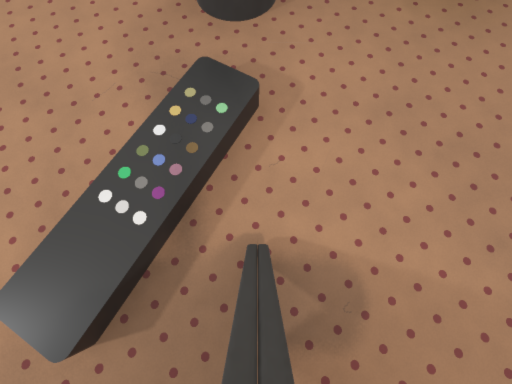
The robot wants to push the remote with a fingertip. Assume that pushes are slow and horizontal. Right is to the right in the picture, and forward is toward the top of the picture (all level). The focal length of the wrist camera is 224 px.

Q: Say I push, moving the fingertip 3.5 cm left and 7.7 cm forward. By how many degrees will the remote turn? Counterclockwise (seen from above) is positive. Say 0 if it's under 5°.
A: 14

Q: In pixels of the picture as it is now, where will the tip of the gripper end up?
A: [205, 131]

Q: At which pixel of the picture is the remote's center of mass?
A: [153, 182]

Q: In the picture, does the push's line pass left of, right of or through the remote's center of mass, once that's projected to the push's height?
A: Right of it

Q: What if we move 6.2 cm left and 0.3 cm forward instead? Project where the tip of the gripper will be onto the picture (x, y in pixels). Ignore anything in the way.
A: [149, 243]

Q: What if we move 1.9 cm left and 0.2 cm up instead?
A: [223, 248]

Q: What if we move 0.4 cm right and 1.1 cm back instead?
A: [264, 268]
